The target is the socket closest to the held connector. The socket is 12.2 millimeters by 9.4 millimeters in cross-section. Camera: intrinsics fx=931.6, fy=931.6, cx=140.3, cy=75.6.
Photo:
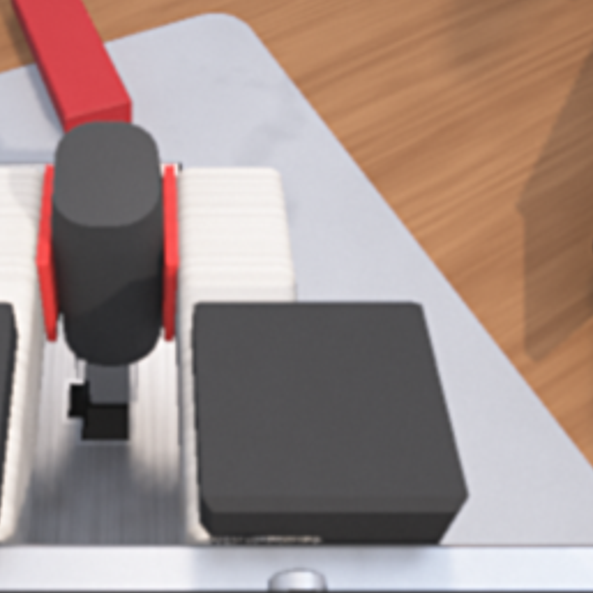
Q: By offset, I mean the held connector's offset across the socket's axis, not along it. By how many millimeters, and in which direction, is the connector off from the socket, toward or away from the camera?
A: 1.5 mm away from the camera

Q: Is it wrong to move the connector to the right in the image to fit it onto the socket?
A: Yes

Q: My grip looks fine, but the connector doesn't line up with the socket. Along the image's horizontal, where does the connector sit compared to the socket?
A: To the right of it.

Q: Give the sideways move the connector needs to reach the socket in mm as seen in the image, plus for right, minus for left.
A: -1.6 mm
